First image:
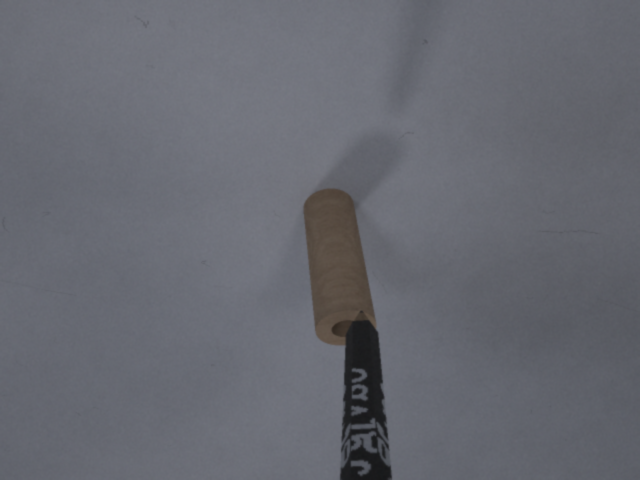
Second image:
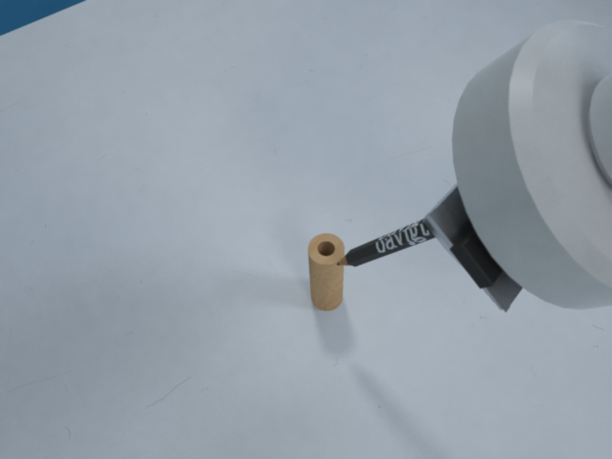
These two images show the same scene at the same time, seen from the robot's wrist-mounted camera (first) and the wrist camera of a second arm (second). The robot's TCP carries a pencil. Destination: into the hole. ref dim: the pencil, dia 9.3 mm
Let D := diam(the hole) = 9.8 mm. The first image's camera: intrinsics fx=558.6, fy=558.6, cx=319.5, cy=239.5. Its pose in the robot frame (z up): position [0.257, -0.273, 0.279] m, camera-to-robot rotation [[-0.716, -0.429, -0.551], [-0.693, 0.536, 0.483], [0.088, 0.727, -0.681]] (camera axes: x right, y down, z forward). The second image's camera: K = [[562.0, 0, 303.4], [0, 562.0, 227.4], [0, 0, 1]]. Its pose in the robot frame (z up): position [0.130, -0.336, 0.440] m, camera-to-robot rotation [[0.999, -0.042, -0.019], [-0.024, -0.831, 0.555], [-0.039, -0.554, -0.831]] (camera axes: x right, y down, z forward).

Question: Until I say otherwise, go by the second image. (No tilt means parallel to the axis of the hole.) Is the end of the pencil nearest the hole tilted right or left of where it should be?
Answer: left
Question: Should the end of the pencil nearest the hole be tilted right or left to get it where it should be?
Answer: right
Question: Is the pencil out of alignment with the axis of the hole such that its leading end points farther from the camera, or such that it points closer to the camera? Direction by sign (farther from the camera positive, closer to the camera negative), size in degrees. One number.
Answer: +17
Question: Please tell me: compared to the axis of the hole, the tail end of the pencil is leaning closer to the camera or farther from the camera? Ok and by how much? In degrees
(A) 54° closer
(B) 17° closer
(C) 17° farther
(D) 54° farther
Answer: B
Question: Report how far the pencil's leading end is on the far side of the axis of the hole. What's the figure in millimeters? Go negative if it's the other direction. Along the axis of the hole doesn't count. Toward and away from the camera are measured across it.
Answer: -11.3
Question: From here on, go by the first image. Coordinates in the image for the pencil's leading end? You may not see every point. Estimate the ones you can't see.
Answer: [361, 311]
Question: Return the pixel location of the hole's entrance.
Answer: [346, 328]
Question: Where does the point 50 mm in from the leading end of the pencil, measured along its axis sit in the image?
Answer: [363, 395]
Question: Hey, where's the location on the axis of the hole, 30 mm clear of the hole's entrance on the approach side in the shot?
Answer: [358, 413]
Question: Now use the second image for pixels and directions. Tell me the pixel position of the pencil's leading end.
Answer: [337, 264]
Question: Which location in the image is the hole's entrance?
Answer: [326, 248]
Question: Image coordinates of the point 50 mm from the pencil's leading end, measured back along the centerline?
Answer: [390, 243]
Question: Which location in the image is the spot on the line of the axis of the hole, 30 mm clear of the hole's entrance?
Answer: [325, 217]
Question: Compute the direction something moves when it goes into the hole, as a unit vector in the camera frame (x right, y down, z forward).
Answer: [0.04, 0.55, 0.83]
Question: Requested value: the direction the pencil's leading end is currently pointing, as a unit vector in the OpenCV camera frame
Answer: [-0.44, 0.25, 0.86]
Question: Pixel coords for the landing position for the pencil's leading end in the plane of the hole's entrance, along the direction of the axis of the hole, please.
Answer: [337, 266]
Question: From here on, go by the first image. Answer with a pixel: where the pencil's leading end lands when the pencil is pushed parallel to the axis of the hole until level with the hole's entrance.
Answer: [360, 305]
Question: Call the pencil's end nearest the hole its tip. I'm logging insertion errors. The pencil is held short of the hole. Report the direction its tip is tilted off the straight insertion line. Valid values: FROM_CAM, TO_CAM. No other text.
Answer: FROM_CAM
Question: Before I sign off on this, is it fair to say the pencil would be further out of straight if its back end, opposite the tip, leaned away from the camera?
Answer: No
